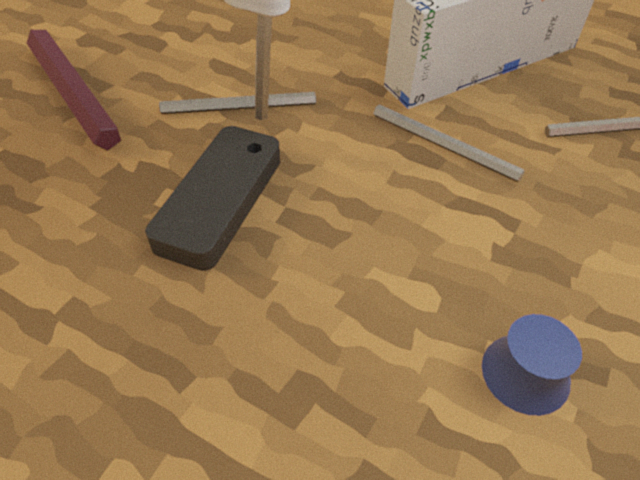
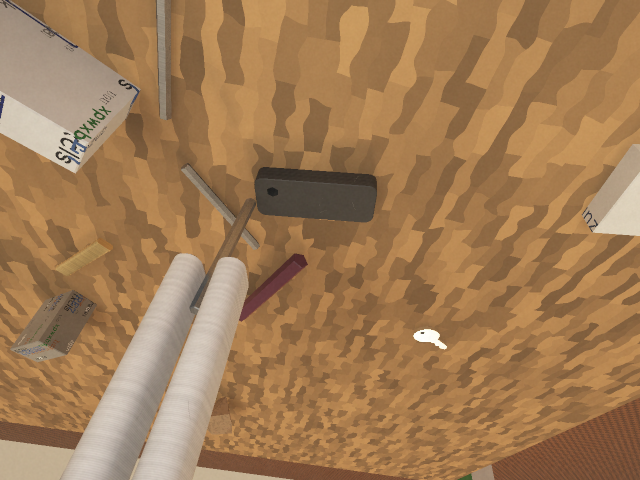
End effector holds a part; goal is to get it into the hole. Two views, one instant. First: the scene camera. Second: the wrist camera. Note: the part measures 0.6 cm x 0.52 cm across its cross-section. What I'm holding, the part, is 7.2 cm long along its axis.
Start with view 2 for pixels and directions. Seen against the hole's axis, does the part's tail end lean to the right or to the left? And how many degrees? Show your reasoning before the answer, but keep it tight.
Tip at [251, 201]
50 mm back along its center line: [216, 270]
If it were straight, that would be at [226, 275]
The difference has a component of 11.2 px to the left
At about 2.32 px/mm, that's 11.2 / 2.32 = 4.8 mm
Its tail end leans asin(4.8 / 50) = 6° that way, so its tip points to the right
=> left, 6°
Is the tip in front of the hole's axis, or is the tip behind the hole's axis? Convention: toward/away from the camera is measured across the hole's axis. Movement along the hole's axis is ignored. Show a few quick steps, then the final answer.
View 2: tip at [251, 201], hole at [272, 191]
View 1: tip at [261, 116], hole at [254, 148]
Let g be the gap along the axis, d the offset away from view 2's camera, and s the offset to the right in view 2
s ≈ -9.4 mm
In view 2 it looks 8.2 mm out along the axis: 0.66 g + 0.75 d + 0.03 s = 8.2
In view 1 it looks 4.0 mm across the axis (right is positive): -0.68 d - 0.73 s = 4.0
Solving: g = 8.1 mm, d = 4.2 mm
=> behind
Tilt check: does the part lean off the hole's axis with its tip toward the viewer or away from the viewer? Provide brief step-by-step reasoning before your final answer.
If it were straight, the part would be seen about 44° from end-on
It's seen about 42° from end-on
Its tail end leans 44 - 42 = 2° toward the viewer, so its tip points away from the viewer
=> away
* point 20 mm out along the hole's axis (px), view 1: [250, 108]
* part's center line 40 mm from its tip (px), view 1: [264, 24]
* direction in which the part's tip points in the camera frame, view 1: [-0.10, 0.67, 0.74]
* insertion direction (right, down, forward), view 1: [-0.02, 0.63, 0.77]
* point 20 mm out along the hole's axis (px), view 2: [265, 216]
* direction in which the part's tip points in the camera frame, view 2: [0.16, -0.66, 0.73]
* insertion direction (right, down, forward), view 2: [0.08, -0.71, 0.70]
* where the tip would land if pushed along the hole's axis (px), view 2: [254, 192]
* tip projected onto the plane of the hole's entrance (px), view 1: [262, 132]
